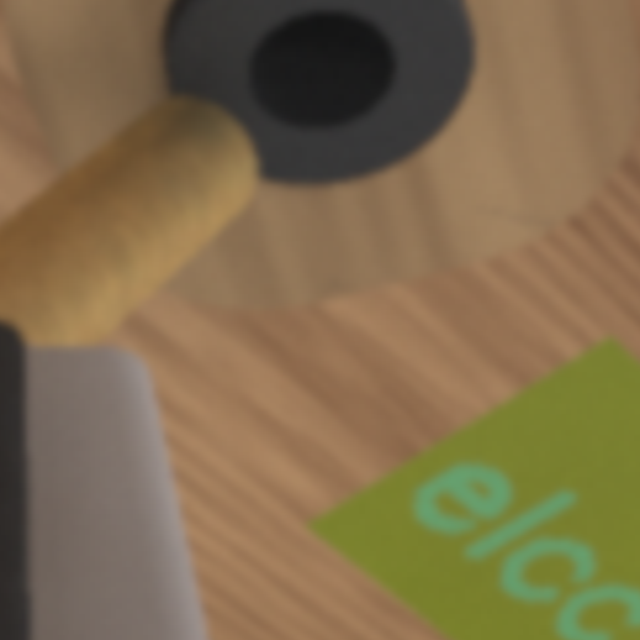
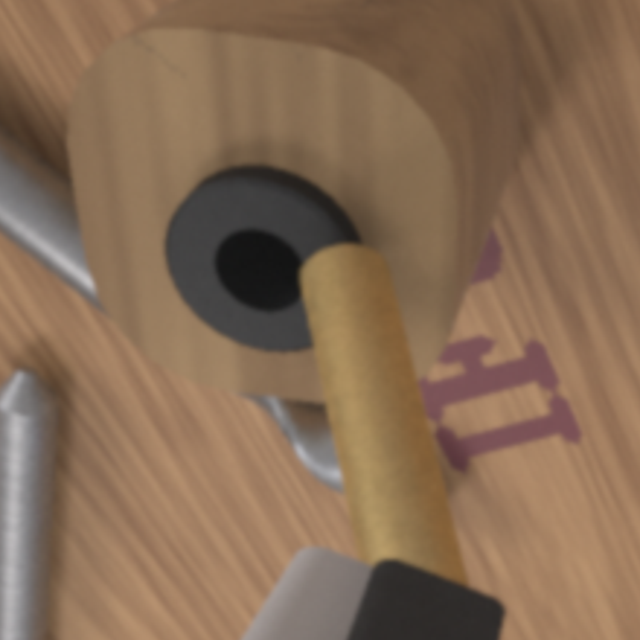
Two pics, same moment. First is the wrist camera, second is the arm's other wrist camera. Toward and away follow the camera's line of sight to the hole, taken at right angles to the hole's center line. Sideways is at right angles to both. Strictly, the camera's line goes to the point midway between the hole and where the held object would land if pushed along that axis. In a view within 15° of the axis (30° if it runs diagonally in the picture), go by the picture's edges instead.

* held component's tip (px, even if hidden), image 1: (197, 157)
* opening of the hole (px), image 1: (321, 70)
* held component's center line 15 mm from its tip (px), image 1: (61, 272)
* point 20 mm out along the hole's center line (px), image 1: (379, 348)
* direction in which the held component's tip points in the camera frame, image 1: [0.48, -0.31, 0.82]
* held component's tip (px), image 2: (343, 268)
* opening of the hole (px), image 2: (260, 271)
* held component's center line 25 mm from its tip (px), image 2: (407, 545)
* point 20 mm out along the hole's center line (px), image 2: (167, 404)
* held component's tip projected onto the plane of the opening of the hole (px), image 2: (348, 259)
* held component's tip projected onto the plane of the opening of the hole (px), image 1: (195, 138)

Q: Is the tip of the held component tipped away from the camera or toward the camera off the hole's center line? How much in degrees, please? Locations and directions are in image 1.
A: away, 20.4°

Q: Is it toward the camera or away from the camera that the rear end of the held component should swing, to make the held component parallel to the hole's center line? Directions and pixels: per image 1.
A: away

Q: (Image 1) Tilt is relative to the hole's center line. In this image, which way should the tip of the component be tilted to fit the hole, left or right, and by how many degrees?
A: Left, 24.5 degrees

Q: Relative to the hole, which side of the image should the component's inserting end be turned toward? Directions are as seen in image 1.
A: Left

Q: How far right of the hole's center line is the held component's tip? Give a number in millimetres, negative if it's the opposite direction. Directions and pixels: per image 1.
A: -7

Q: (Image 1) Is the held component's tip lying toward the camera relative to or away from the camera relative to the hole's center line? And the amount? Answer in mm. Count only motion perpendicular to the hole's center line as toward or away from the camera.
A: away, 3 mm

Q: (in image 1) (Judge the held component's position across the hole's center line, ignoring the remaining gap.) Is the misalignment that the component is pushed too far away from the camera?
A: Yes
